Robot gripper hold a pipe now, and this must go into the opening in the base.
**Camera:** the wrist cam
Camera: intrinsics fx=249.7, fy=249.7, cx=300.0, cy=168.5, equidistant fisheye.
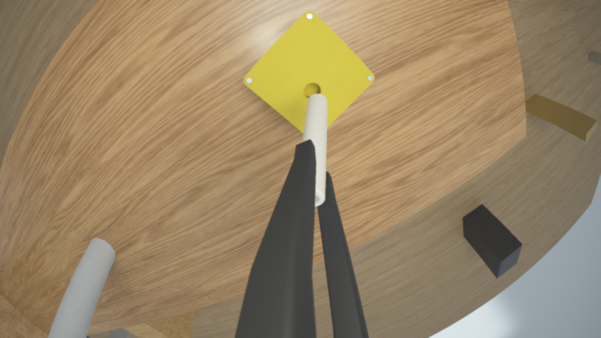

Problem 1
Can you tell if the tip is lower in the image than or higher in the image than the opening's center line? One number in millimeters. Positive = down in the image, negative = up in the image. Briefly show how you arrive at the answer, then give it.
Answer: Tip at (317, 102), opening at (312, 91)
Gap along the axis ≈ 43.2 mm
Pushed straight in, it lands at (309, 92)
Its miss has a component of 1.1 px down in the image
Scale that way ≈ 1.04 px/mm
Offset = 1.1 / 1.04 = 1.1 mm
Final answer: +1.1
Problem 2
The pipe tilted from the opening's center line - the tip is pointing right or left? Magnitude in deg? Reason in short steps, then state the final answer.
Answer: Tip at (317, 102)
30 mm back along its center line: (315, 125)
If it were straight, that would be at (325, 112)
The difference has a component of 9.1 px left
At about 1.47 px/mm, that's 9.1 / 1.47 = 6.2 mm
Its rear end leans asin(6.2 / 30) = 12° that way, so its tip points right
Final answer: right, 12°
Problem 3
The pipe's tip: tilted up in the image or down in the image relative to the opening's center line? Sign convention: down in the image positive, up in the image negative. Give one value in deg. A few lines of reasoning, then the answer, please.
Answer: Tip at (317, 102)
30 mm back along its center line: (315, 125)
If it were straight, that would be at (325, 112)
The difference has a component of 13.6 px down in the image
At about 1.43 px/mm, that's 13.6 / 1.43 = 9.5 mm
Its rear end leans asin(9.5 / 30) = 18° that way, so its tip points up in the image
Final answer: -18
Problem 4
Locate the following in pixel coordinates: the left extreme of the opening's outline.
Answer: (304, 91)
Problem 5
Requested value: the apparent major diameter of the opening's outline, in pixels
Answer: 17 px
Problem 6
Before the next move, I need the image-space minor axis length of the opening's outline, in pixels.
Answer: 16 px
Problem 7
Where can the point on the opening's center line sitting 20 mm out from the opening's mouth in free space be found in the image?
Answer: (316, 95)
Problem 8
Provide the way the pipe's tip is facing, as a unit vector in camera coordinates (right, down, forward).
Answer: [0.09, -0.72, 0.69]
